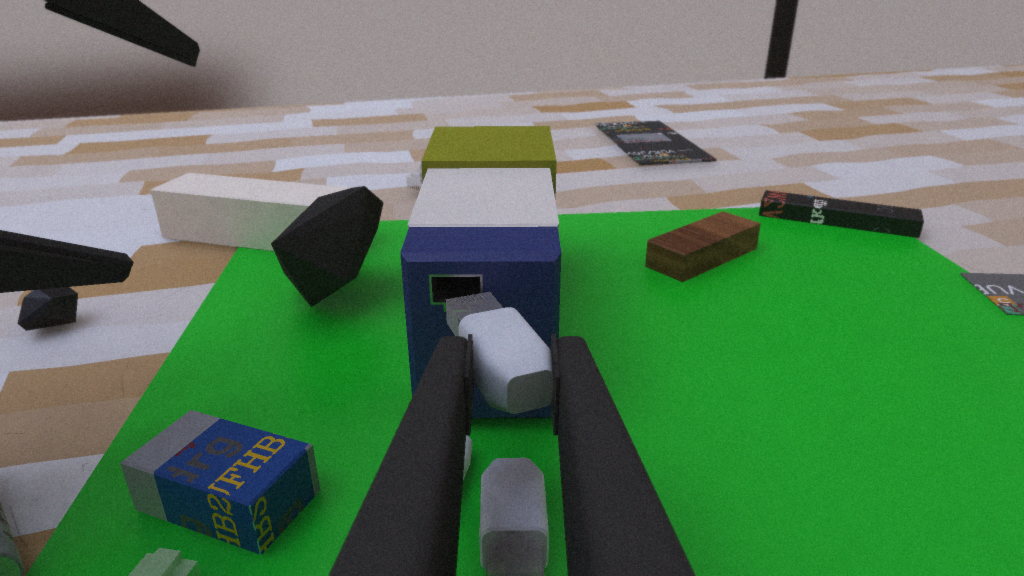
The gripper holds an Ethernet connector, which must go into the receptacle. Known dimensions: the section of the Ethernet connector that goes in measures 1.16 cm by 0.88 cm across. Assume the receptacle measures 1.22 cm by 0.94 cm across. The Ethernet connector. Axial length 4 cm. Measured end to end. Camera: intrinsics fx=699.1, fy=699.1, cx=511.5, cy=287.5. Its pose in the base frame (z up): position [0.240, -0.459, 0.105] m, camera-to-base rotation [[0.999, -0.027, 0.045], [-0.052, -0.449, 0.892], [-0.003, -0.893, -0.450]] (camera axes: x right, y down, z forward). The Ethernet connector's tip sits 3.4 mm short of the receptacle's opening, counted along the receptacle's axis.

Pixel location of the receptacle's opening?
[456, 289]

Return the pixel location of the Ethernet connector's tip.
[468, 306]

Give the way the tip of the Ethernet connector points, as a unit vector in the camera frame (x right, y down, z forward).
[-0.37, -0.41, 0.83]

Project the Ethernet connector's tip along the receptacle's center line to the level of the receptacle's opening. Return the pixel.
[468, 300]

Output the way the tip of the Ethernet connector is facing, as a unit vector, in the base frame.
[-0.32, 0.95, 0.00]

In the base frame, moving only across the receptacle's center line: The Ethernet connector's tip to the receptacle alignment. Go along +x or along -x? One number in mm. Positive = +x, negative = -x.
-3

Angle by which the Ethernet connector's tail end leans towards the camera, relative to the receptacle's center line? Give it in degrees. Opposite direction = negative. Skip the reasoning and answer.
4

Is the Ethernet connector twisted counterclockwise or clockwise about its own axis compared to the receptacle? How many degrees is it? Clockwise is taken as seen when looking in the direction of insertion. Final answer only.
0°

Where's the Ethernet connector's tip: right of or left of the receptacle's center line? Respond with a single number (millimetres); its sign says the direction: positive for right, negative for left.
4

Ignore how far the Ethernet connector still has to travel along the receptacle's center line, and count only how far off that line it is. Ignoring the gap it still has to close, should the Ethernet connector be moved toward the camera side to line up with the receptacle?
Yes

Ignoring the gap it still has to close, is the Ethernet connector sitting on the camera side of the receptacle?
No

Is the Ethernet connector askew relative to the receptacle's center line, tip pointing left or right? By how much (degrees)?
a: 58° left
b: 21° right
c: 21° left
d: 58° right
c

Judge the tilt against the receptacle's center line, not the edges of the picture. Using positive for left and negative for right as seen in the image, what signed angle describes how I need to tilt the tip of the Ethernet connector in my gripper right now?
-21°

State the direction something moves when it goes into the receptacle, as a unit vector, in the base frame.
[0.05, 1.00, 0.00]

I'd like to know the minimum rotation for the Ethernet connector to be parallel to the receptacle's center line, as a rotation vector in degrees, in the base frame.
[0, 0, -22]
